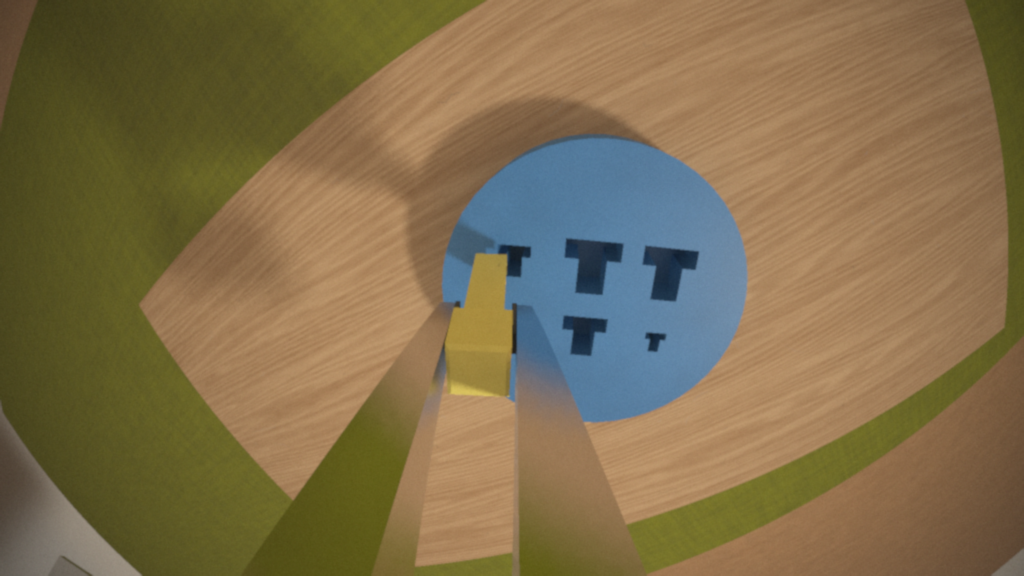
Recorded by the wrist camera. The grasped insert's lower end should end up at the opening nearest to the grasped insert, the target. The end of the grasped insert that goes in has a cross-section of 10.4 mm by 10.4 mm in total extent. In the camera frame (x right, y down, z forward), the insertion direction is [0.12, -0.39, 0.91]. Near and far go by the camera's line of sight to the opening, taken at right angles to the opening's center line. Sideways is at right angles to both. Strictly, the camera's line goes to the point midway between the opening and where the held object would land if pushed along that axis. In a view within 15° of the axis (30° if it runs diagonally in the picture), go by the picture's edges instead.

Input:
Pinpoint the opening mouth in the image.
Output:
(513, 261)
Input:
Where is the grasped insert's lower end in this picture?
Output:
(491, 268)
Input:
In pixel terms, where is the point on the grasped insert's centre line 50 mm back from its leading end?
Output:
(480, 356)
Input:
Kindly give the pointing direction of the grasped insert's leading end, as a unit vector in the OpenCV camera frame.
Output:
[0.01, -0.46, 0.89]
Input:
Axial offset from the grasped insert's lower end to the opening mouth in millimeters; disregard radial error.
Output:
7 mm
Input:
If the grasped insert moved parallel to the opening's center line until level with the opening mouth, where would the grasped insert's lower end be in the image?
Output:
(494, 261)
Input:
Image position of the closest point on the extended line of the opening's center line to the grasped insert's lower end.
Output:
(511, 267)
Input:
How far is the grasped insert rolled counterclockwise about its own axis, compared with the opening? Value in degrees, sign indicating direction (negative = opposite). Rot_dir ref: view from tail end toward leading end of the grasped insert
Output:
0
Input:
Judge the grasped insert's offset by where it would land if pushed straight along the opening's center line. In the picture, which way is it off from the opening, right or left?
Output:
left
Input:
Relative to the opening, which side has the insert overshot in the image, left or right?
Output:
Left
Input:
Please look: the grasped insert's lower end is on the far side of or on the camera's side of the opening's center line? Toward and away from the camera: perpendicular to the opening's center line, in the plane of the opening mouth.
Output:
Far side
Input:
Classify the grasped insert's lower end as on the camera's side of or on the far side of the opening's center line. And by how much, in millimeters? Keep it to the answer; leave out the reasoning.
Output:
Far side, 3 mm
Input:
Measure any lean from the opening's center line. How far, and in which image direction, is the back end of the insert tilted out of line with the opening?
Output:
7° to the right
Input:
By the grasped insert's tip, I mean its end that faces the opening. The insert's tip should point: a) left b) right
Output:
b
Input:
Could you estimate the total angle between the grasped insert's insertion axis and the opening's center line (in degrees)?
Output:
7°
